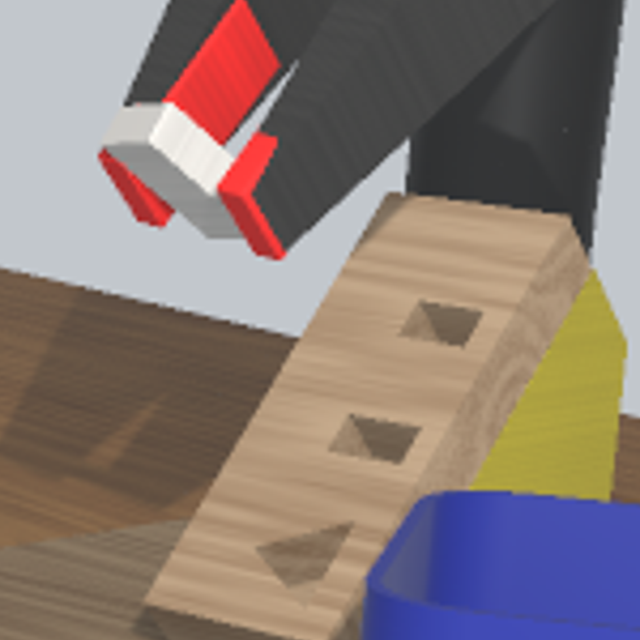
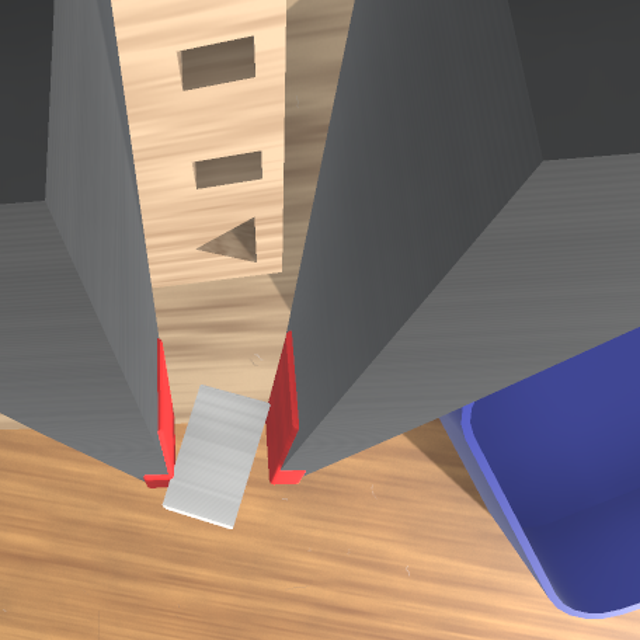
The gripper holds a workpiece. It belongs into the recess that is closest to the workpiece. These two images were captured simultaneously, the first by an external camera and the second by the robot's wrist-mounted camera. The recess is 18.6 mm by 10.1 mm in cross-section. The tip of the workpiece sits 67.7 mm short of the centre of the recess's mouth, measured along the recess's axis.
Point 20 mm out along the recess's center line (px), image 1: x=339, y=378
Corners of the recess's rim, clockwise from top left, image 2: x=191, y=162, x=261, y=150, x=262, y=178, x=196, y=189
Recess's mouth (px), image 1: x=373, y=439

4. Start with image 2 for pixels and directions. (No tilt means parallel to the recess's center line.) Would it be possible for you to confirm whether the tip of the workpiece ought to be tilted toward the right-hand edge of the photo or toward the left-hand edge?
It ought to be tilted toward the left-hand edge.

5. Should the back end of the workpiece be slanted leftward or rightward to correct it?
It should be slanted rightward.
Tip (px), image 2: x=234, y=398
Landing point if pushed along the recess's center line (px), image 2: x=225, y=172
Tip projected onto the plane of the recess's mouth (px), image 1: x=369, y=440
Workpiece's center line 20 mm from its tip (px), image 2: x=211, y=475
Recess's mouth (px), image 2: x=227, y=170
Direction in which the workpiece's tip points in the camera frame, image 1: [0.68, 0.46, 0.57]
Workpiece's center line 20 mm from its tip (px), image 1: x=174, y=157

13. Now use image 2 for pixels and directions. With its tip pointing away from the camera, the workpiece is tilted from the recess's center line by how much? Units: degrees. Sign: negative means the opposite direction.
-8

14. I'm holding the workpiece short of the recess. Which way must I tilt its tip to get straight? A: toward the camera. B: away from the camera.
B
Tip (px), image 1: x=245, y=220

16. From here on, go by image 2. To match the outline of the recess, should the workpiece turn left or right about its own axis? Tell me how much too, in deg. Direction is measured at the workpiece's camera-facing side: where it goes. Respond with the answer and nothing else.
6 degrees left
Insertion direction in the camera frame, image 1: [0.39, 0.50, 0.78]
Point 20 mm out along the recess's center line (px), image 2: x=230, y=231

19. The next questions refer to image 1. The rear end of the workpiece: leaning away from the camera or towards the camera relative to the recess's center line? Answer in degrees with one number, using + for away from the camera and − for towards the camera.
11

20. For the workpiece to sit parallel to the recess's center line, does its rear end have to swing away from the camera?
No
